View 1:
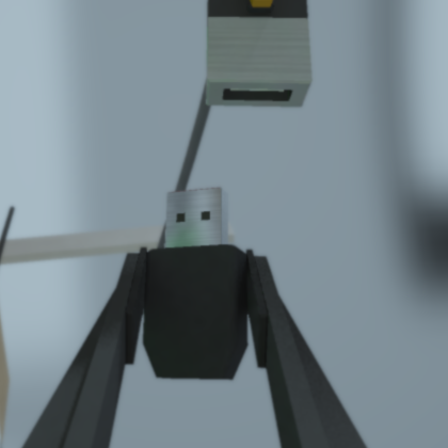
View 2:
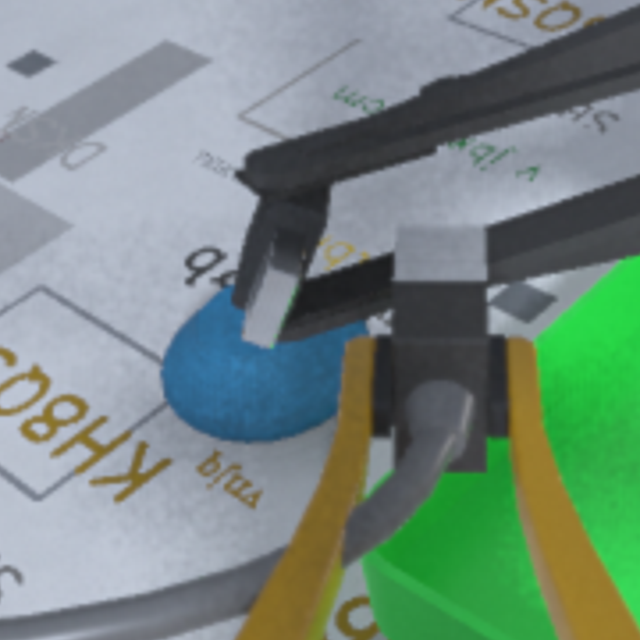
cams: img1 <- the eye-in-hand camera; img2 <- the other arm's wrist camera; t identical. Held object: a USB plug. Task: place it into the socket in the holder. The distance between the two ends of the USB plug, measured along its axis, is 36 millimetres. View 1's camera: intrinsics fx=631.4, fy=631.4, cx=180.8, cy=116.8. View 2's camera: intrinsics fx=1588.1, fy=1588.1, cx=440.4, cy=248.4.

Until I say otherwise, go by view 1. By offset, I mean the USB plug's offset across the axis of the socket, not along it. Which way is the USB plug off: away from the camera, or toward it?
away
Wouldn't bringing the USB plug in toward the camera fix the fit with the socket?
Yes
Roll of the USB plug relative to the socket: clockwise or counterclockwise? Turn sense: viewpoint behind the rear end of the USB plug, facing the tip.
counterclockwise
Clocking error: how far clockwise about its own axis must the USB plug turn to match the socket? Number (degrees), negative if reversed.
21
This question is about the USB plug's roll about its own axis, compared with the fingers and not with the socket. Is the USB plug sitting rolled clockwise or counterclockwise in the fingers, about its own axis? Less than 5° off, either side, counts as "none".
counterclockwise
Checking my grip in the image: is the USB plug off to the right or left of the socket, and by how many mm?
Left, 11.5 mm
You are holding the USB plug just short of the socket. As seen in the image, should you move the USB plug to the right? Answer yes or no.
Yes
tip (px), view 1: [197, 192]
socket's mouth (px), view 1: [256, 95]
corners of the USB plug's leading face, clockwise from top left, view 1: [166, 191], [221, 186], [228, 192], [174, 197]
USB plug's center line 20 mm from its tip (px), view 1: [195, 292]
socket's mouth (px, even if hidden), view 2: [440, 289]
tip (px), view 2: [270, 309]
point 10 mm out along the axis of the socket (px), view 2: [440, 248]
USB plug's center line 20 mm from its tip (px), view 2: [282, 236]
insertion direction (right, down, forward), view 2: [0.00, 0.50, -0.87]
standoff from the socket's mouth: 11.5 mm
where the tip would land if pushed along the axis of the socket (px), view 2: [261, 358]
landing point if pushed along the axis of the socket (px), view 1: [198, 140]
